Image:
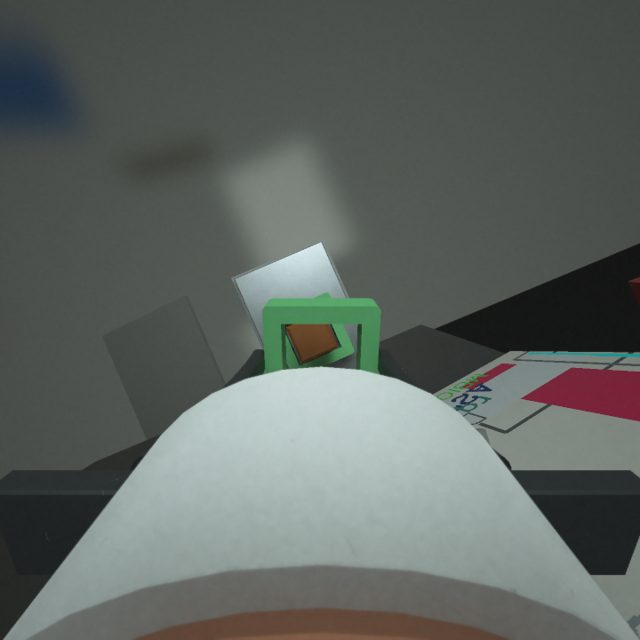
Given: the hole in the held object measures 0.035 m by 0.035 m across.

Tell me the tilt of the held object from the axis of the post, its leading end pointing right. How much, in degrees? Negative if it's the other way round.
2.3
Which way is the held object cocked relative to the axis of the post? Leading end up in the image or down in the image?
Up
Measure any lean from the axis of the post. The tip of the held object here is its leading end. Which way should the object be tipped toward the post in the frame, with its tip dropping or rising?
dropping
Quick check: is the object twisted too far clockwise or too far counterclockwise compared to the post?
clockwise
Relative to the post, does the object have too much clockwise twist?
Yes.
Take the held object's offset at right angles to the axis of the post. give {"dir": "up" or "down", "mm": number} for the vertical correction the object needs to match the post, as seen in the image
{"dir": "up", "mm": 3.9}
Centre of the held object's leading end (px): (321, 348)
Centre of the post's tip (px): (312, 337)
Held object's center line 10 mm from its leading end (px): (321, 356)
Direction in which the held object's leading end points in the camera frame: [0.00, -0.28, 0.96]
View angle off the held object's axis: 22.1°
